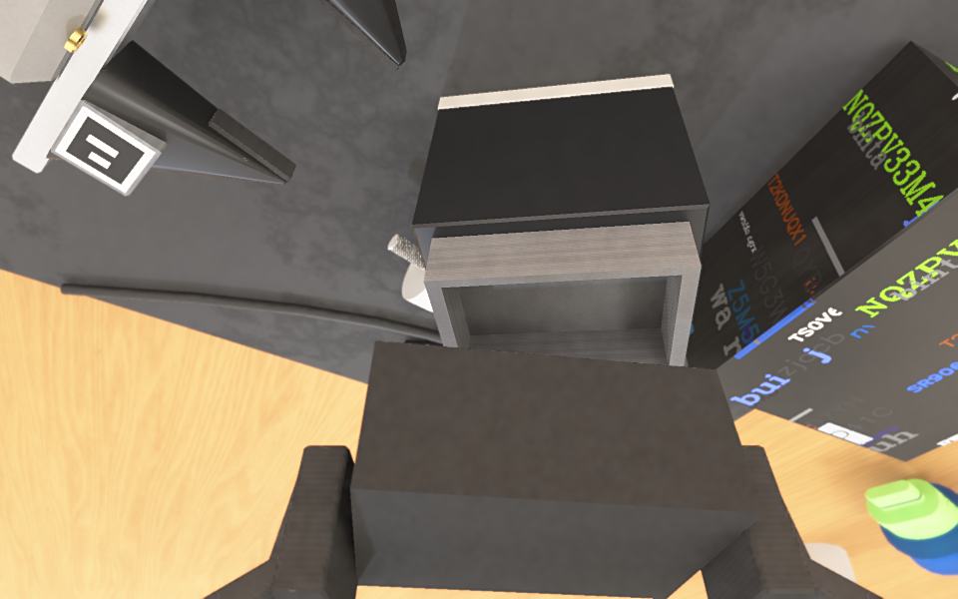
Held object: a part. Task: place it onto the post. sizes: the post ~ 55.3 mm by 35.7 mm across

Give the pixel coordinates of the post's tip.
(561, 331)
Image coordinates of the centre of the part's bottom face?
(528, 417)
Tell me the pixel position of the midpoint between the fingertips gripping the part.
(530, 477)
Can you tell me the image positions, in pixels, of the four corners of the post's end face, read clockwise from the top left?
(423, 281), (701, 266), (682, 374), (454, 380)
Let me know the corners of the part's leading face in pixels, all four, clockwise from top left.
(375, 339), (715, 368), (641, 474), (375, 456)
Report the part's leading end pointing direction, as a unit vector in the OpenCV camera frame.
[0.00, -0.72, 0.69]
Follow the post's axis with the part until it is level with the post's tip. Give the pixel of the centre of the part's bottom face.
(530, 330)
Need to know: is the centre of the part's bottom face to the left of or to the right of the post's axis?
Left
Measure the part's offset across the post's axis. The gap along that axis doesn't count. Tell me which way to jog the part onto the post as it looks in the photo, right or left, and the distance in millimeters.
Right, 7.0 millimeters
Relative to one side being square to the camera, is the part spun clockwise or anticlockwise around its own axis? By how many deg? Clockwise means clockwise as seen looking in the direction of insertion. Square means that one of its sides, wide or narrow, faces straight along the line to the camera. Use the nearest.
Clockwise, 13 deg
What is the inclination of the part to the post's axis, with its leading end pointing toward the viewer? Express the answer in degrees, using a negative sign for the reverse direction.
0
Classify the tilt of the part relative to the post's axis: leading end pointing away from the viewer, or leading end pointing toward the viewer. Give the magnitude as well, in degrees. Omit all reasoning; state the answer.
0 deg
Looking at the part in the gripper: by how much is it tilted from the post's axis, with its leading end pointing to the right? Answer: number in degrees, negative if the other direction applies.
-4
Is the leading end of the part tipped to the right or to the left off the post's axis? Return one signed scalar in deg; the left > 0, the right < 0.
4
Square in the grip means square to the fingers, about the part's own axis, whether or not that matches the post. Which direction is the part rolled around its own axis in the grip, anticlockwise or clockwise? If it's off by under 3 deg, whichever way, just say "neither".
Clockwise
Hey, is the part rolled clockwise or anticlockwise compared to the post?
Clockwise
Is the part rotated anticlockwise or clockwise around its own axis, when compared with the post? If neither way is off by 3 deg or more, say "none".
Clockwise
